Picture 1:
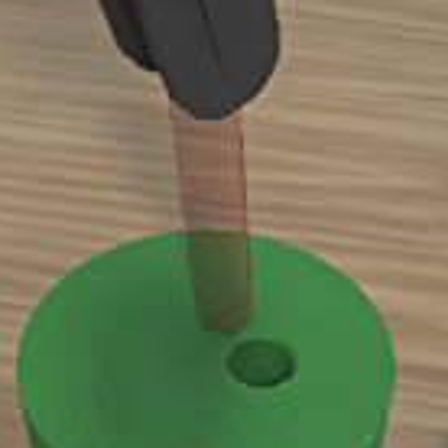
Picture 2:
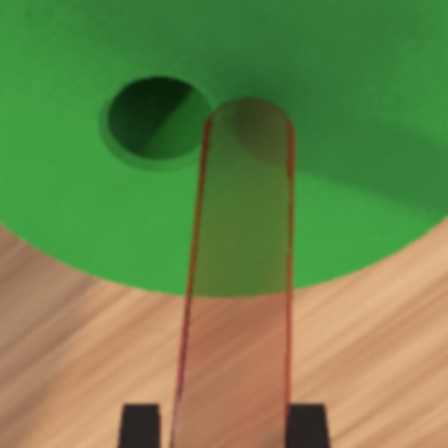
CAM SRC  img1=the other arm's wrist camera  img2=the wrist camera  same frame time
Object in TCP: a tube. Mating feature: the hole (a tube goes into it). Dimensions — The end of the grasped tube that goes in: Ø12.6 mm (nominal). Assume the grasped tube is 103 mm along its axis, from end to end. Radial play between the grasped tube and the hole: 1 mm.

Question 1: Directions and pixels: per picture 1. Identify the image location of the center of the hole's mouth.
(260, 359)

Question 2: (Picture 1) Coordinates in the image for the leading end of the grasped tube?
(225, 313)

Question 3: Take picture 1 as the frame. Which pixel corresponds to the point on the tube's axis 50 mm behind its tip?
(209, 146)

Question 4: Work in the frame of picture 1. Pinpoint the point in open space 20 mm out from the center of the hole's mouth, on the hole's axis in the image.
(264, 293)

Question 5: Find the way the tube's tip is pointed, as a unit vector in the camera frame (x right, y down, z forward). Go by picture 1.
[0.13, 0.60, 0.79]

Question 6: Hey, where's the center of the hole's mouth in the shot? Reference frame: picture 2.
(160, 124)

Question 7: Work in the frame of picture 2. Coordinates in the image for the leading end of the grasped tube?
(249, 134)

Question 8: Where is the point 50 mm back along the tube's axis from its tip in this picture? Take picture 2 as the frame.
(235, 360)

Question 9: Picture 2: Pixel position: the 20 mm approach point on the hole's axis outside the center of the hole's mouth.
(159, 218)

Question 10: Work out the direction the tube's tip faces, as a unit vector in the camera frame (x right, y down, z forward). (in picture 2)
[0.04, -0.46, 0.89]

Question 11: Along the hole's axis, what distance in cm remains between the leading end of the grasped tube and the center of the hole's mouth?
0.45 cm

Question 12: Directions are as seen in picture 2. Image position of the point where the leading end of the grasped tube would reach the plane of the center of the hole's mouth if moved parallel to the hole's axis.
(248, 114)

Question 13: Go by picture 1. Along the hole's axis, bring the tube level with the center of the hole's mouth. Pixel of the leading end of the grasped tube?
(225, 328)

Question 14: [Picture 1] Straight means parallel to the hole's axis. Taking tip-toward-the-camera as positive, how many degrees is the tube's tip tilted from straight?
-8 degrees

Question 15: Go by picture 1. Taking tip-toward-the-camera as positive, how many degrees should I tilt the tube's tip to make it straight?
8 degrees

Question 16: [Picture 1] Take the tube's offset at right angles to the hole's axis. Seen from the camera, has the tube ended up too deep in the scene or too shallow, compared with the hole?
Too deep

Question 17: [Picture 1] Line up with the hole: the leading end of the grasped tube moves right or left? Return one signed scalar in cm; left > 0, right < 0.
-0.81

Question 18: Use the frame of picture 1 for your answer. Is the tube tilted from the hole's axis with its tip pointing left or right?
Right

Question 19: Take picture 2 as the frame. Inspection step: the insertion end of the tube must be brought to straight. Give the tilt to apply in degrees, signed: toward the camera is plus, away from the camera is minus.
8°

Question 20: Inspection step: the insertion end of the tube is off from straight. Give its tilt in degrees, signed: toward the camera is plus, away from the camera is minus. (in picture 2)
-8°
